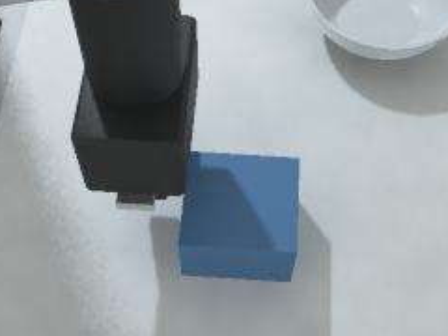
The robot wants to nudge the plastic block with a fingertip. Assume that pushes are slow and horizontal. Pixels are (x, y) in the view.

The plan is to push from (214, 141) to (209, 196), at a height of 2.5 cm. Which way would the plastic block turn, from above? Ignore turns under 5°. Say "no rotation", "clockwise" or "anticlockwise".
anticlockwise
